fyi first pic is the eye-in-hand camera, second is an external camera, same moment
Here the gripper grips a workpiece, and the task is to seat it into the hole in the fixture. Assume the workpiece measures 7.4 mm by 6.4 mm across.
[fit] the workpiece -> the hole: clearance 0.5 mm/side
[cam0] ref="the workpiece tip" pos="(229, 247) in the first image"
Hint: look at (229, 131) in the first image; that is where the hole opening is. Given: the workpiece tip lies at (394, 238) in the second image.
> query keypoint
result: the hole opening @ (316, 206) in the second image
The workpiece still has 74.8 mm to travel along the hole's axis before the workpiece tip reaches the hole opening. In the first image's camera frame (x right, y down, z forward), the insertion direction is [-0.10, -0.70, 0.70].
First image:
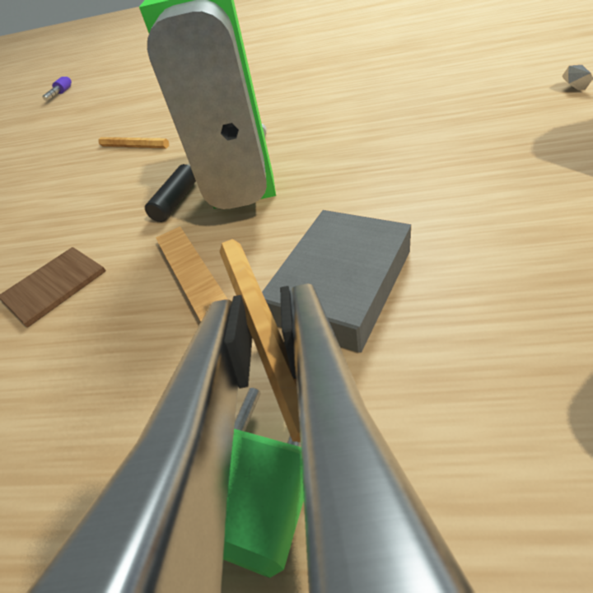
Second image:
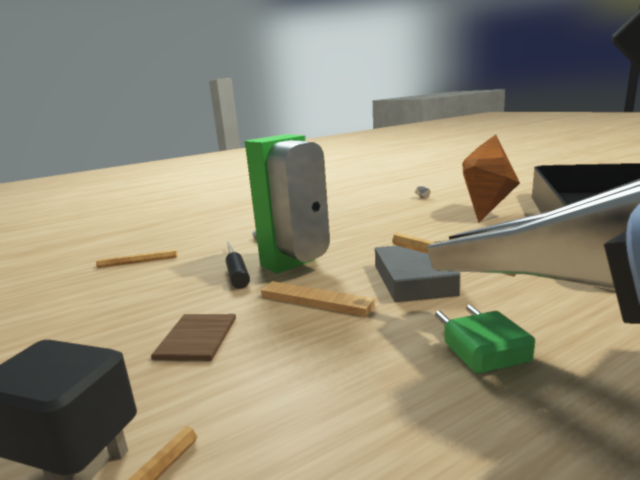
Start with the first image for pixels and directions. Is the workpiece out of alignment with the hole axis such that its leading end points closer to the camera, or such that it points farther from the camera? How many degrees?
closer, 1°
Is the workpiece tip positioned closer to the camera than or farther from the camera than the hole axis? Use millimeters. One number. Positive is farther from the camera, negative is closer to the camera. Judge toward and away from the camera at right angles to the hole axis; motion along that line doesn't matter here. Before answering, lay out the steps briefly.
The first image: leading end at (229, 247), hole at (229, 131)
The second image: leading end at (394, 238), hole at (316, 206)
Let g be the gap along the axis, d the offset away from the first image's camera, and s the offset to the right in the first image
s ≈ 0.8 mm
In the first image it looks 35.6 mm out along the axis: 0.39 g + 0.92 d = 35.6
In the second image it looks 49.3 mm out along the axis: 0.64 g + 0.09 d + 0.76 s = 49.3
Solving: g = 75.1 mm, d = 6.9 mm
Answer: 6.9
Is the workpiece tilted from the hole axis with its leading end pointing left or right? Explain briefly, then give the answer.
Leading end at (229, 247)
50 mm back along its center line: (281, 372)
If it were straight, that would be at (228, 377)
The difference has a component of 54.2 px right
At about 4.06 px/mm, that's 54.2 / 4.06 = 13.3 mm
Its tail end leans asin(13.3 / 50) = 15° that way, so its leading end points left
Answer: left
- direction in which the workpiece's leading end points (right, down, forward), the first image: [-0.36, -0.70, 0.62]
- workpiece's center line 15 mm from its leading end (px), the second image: (418, 244)
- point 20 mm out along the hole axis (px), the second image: (334, 211)
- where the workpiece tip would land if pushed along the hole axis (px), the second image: (315, 216)
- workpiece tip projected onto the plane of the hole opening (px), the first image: (231, 146)
